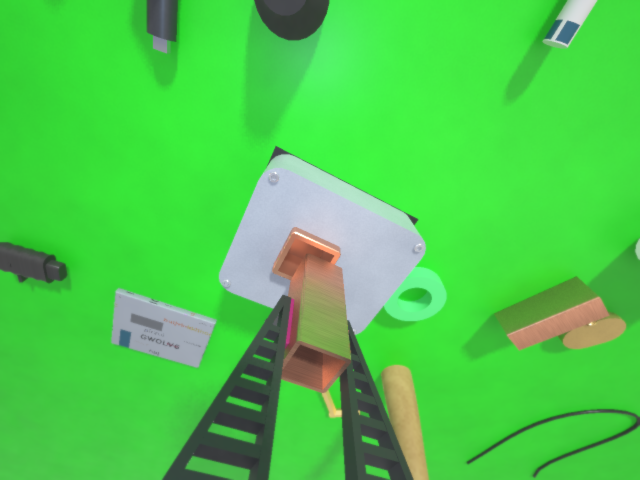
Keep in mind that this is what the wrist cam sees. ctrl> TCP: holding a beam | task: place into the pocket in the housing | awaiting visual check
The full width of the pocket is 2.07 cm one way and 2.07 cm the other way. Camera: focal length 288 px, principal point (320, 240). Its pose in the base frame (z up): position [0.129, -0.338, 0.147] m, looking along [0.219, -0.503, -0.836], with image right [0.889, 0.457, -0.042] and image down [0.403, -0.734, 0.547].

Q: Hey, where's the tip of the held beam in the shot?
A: (316, 275)

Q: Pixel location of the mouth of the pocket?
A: (305, 263)

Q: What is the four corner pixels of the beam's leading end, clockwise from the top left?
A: (306, 252), (343, 268), (324, 296), (289, 282)

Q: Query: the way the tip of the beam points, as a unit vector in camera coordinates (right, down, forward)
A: [0.01, -0.47, 0.88]

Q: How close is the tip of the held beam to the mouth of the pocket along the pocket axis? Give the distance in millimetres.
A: 0.3 mm

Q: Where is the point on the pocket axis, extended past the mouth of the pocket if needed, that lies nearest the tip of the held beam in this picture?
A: (305, 263)

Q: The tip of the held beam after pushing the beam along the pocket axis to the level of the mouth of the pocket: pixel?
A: (316, 275)

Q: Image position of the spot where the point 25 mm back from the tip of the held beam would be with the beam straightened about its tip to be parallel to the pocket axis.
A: (315, 310)

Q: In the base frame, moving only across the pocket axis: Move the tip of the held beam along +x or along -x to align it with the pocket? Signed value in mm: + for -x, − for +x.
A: 7.6

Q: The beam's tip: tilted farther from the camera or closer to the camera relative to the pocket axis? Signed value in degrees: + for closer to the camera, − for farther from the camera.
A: 0

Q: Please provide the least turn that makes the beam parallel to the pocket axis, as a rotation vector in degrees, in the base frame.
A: [0, 1, 0]

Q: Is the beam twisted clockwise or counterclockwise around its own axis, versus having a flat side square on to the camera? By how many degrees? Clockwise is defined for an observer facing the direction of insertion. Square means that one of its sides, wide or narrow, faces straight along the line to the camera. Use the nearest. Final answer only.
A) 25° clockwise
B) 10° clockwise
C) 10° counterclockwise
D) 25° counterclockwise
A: A

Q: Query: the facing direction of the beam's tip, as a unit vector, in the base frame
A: [0.01, -0.09, -1.00]

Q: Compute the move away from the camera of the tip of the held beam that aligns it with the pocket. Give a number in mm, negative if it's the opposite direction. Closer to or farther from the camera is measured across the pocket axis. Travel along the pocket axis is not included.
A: -6.8

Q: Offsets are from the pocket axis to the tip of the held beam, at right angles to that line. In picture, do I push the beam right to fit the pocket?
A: No

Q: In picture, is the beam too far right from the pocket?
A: Yes

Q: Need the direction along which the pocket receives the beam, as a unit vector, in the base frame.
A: [0.00, -0.09, -1.00]

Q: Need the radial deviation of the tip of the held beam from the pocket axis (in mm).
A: 8.6
